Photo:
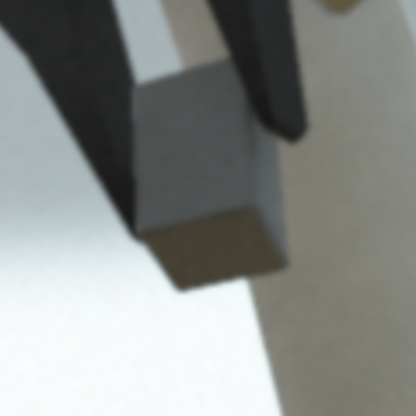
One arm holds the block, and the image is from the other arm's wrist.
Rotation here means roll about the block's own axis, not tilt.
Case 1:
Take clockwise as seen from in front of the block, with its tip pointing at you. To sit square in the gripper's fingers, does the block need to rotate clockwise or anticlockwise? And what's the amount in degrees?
anticlockwise, 27°

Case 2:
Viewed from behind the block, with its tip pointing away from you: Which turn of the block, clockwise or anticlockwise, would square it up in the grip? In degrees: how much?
clockwise, 27°
